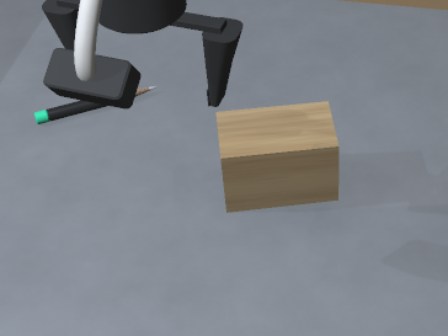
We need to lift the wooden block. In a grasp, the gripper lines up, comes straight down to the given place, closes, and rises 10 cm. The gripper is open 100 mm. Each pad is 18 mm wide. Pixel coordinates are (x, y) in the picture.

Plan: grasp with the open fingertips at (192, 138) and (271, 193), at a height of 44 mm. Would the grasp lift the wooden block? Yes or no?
No
